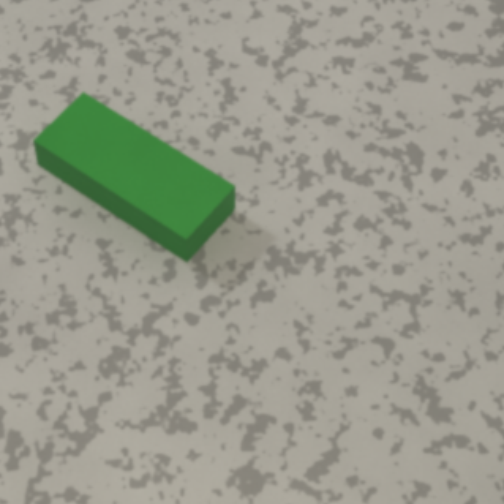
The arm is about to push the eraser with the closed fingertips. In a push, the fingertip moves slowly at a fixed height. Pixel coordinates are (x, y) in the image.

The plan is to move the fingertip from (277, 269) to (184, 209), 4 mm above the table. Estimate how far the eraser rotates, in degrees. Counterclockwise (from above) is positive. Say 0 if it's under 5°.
0
